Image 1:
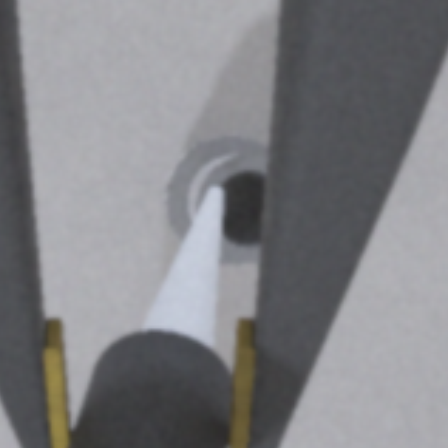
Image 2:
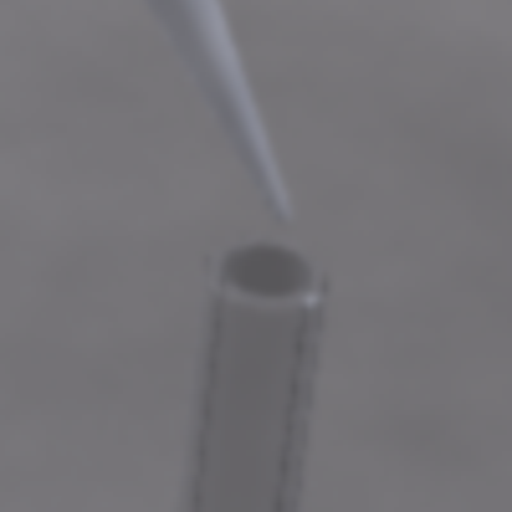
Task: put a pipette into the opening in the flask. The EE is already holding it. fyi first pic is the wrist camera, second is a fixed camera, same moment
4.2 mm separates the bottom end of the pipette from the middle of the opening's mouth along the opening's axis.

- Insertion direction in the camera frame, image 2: [-0.08, 0.86, 0.50]
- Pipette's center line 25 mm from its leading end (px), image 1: x=189, y=294
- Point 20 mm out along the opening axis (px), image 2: x=284, y=131
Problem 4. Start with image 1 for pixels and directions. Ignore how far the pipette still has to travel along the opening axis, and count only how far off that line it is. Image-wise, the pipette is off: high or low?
High
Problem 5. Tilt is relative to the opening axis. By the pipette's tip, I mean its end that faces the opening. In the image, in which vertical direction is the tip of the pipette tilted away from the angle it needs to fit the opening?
Up
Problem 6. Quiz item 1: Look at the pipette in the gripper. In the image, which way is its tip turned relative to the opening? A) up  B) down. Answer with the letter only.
A
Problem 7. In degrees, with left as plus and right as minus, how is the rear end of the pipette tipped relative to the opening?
+9°
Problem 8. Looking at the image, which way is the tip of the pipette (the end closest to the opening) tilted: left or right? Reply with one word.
right
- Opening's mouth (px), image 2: x=266, y=270
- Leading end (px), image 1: x=215, y=193
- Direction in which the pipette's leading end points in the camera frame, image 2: [0.40, 0.85, 0.35]
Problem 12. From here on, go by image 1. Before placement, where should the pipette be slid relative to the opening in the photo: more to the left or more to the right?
It should be slid more to the right.
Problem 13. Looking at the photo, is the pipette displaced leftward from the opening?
Yes
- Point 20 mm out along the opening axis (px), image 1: x=261, y=213
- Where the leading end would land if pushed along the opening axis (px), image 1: x=214, y=192
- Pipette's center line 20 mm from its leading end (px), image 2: x=219, y=79
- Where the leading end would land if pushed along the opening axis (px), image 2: x=280, y=246
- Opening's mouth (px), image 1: x=250, y=209
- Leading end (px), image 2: x=283, y=217
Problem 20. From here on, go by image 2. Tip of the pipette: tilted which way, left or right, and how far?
29° to the right
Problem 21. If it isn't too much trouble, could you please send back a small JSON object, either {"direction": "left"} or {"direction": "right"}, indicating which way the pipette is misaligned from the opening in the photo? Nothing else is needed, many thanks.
{"direction": "right"}
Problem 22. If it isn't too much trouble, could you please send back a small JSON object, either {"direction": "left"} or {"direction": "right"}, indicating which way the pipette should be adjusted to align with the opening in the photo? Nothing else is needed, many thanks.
{"direction": "left"}
